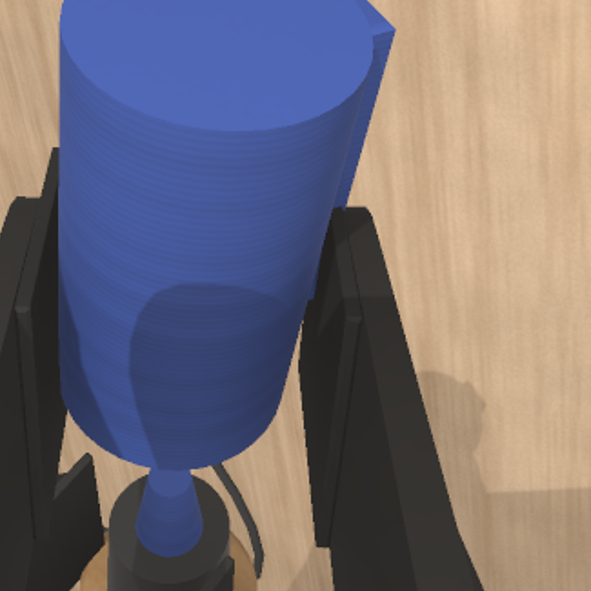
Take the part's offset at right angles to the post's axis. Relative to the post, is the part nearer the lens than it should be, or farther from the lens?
Nearer
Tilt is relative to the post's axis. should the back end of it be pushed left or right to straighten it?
left
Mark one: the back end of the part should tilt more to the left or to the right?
left
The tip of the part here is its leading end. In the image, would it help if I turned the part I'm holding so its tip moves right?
Yes
